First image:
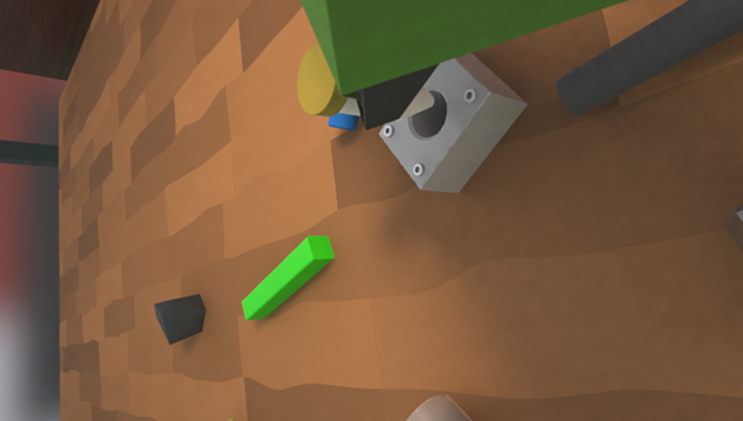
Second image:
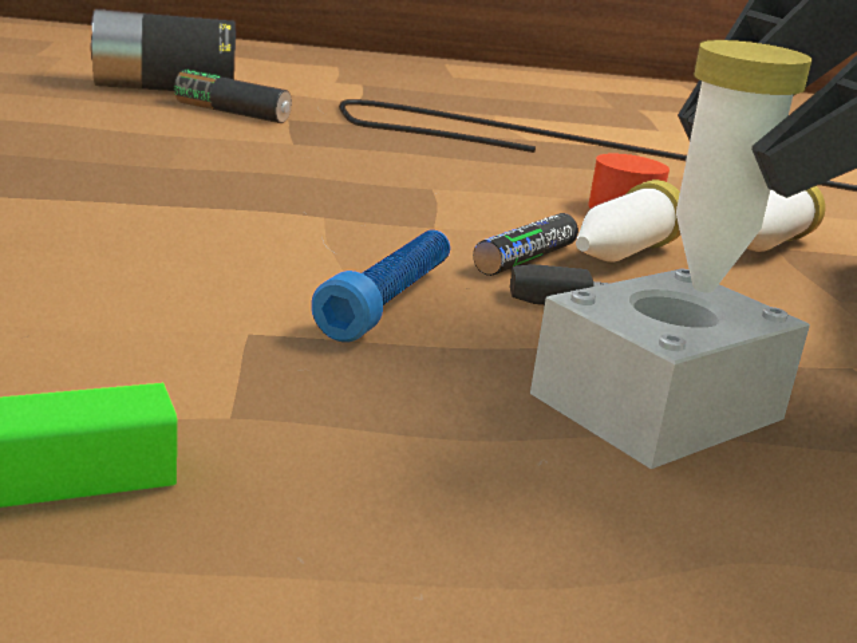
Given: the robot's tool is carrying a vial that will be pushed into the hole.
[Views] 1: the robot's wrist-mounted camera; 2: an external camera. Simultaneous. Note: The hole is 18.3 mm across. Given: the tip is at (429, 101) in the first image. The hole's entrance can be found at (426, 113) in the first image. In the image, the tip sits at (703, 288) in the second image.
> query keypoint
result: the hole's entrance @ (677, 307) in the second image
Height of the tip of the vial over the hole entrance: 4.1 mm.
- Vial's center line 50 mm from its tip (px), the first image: (317, 79)
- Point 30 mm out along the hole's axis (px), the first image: (368, 99)
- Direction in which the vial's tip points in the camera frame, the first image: [0.76, -0.02, 0.64]
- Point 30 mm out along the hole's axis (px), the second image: (707, 173)
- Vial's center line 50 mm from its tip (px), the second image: (754, 55)
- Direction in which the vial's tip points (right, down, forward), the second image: [-0.08, 0.90, 0.43]
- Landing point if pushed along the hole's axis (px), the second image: (699, 306)
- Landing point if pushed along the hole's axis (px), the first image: (437, 103)
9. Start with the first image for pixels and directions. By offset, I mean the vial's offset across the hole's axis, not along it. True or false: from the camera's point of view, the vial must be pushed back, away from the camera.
True
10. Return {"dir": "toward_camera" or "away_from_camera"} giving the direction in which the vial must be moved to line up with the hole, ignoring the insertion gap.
{"dir": "away_from_camera"}
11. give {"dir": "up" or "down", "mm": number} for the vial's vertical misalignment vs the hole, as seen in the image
{"dir": "up", "mm": 4.7}
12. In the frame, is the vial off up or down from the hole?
up
